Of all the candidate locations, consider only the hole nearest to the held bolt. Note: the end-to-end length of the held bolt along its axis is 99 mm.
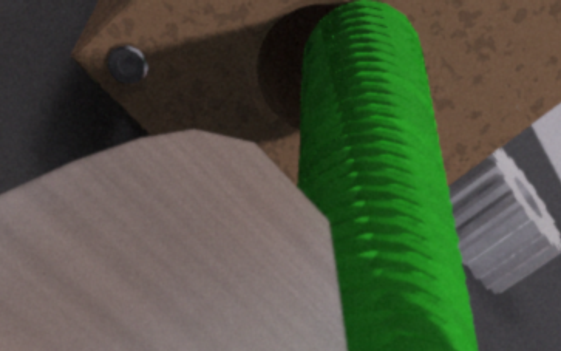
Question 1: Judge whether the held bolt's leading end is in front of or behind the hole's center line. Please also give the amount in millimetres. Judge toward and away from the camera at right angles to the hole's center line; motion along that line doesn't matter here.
In front, 1.7 mm

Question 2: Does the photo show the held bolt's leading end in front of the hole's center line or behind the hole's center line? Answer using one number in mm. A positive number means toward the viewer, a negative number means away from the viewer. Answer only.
+1.7

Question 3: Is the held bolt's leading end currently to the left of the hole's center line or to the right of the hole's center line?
Right

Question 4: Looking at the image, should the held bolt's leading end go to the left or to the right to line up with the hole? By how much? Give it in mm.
Left, 5.4 mm

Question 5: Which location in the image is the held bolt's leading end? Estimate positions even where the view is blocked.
[363, 60]

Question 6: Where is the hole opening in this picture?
[322, 74]

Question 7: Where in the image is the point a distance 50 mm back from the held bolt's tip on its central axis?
[375, 256]

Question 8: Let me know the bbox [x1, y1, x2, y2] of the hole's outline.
[256, 6, 388, 137]

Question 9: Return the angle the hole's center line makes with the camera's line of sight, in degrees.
21°

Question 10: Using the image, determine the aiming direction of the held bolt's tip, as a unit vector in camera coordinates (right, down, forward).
[0.01, -0.65, 0.76]

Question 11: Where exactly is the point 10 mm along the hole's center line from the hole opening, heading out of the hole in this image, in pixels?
[321, 105]

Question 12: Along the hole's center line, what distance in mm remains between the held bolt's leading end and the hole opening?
0.2 mm

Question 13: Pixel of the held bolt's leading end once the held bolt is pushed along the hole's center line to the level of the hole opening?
[363, 60]
